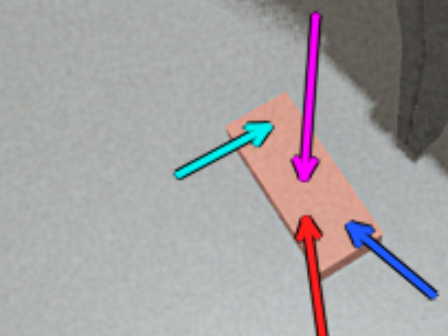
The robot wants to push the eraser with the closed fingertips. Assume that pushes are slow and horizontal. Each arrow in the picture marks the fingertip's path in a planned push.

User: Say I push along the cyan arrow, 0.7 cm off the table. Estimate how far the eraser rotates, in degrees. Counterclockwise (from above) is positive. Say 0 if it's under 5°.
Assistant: -27
